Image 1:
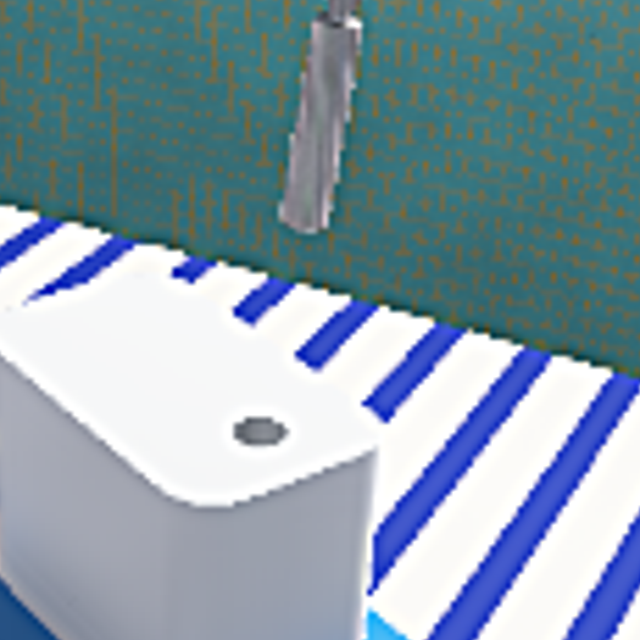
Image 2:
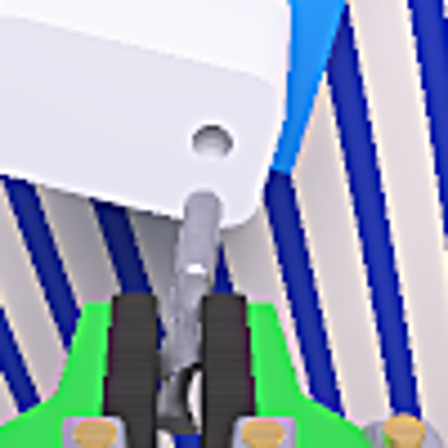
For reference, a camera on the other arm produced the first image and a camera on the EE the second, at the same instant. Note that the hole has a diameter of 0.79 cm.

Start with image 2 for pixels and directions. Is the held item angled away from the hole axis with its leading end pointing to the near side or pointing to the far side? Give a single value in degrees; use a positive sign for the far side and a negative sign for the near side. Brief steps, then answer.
If it were straight, the held item would be seen about 34° from end-on
It's seen about 25° from end-on
Its rear end leans 34 - 25 = 9° to the near side, so its leading end points to the far side
Answer: 9
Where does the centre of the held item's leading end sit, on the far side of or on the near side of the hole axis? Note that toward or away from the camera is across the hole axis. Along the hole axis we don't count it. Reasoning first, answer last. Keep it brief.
Image 2: leading end at (203, 204), hole at (212, 142)
Image 1: leading end at (302, 224), hole at (259, 431)
Let g be the gap along the axis, d the offset away from image 2's camera, and s the offset to the right in image 2
s ≈ 0.5 mm
In image 2 it looks 10.5 mm out along the axis: 0.51 g + 0.86 d = 10.5
In image 1 it looks 27.3 mm out along the axis: 0.85 g - 0.36 d - 0.4 s = 27.3
Solving: g = 30.0 mm, d = -5.6 mm
Answer: Near side
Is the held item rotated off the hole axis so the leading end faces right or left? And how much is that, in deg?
Left, 1°
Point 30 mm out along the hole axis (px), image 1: (267, 235)
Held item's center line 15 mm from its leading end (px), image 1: (321, 116)
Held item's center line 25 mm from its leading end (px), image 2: (193, 275)
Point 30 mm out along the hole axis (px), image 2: (195, 230)
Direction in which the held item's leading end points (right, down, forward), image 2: [0.08, -0.33, 0.94]
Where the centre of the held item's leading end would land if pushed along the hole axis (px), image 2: (219, 118)
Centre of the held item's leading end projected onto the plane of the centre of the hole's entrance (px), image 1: (292, 420)
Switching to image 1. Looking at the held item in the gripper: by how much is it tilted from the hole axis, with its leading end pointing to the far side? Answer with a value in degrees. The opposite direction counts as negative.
-5
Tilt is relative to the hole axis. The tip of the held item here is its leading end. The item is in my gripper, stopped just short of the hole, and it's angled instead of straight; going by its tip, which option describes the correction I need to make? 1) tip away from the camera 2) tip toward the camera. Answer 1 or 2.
1
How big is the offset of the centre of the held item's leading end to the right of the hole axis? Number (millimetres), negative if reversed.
4.5
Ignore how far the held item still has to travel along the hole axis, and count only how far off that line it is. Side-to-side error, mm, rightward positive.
4.5 mm
